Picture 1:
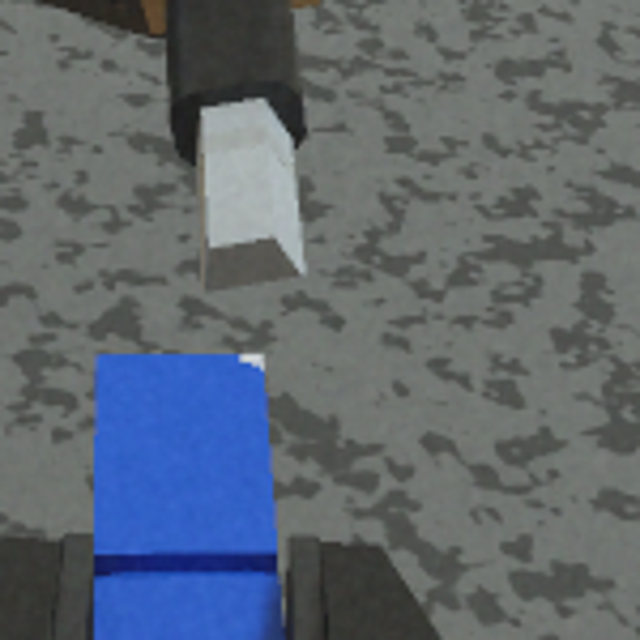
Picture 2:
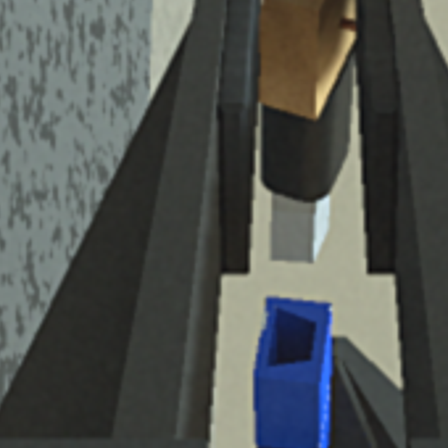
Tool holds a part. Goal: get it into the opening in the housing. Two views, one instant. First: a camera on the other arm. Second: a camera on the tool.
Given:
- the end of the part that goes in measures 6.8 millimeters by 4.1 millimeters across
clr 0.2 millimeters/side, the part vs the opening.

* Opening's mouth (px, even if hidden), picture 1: (177, 395)
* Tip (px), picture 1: (247, 263)
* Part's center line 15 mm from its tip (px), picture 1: (236, 108)
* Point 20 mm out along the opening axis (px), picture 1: (170, 171)
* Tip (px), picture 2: (301, 241)
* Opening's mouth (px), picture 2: (292, 339)
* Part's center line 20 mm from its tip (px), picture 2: (306, 116)
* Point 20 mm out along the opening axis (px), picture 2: (291, 225)
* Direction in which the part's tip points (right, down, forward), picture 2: [-0.02, 0.64, 0.77]
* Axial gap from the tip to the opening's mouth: 10.8 mm
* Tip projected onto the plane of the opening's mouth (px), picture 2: (301, 300)
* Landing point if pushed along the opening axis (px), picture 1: (257, 391)
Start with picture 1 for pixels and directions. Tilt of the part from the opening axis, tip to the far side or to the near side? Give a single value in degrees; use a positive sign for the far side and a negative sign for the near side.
1
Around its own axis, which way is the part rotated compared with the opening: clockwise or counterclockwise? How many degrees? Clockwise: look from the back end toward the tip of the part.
13° clockwise
